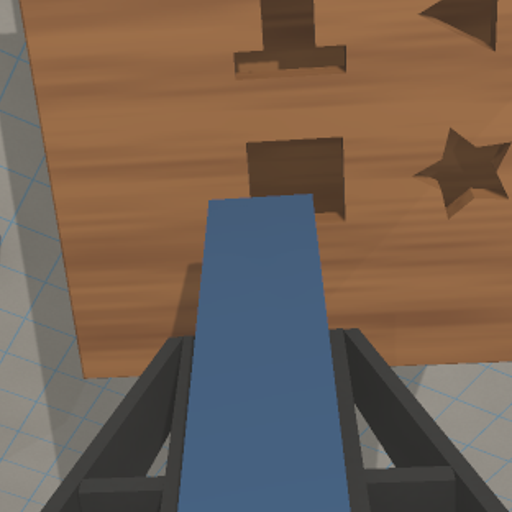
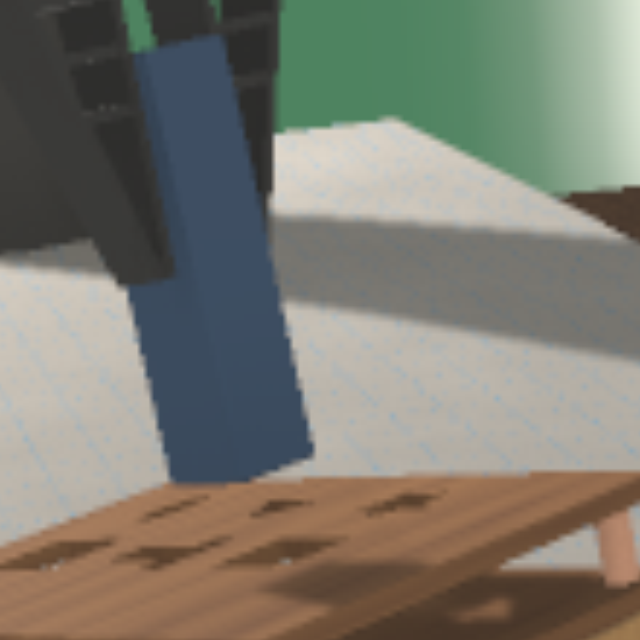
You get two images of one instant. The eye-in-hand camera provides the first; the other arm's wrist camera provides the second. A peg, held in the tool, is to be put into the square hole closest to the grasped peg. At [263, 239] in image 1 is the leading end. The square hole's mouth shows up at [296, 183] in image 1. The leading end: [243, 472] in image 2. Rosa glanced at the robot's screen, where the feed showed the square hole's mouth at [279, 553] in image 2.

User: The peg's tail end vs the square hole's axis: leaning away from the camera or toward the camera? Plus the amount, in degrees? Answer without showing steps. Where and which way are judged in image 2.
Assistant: 0°

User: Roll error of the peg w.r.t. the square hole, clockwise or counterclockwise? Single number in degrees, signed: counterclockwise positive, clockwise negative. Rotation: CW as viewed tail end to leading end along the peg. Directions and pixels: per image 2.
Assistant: 0

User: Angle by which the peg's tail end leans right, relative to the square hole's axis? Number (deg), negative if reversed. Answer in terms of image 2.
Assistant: 0

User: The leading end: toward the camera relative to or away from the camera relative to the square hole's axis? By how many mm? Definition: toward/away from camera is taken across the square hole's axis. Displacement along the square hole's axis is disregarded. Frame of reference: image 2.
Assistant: Toward, 4.8 mm

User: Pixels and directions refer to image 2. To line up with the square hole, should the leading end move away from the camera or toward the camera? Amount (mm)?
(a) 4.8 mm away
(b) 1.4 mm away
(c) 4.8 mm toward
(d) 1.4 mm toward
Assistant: a
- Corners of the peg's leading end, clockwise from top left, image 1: [213, 201], [308, 195], [312, 277], [221, 282]
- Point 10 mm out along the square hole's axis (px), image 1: [299, 215]
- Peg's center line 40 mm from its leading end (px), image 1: [266, 450]
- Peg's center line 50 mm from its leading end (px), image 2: [158, 96]
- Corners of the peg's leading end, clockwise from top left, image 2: [177, 486], [244, 460], [310, 458], [242, 483]
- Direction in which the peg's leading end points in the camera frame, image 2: [0.22, 0.91, 0.35]
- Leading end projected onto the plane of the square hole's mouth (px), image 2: [264, 563]
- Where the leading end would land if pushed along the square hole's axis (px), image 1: [263, 197]

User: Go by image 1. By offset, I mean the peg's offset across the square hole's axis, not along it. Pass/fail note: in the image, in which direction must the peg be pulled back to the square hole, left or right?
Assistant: Right

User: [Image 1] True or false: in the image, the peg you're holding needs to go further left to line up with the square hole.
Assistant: False
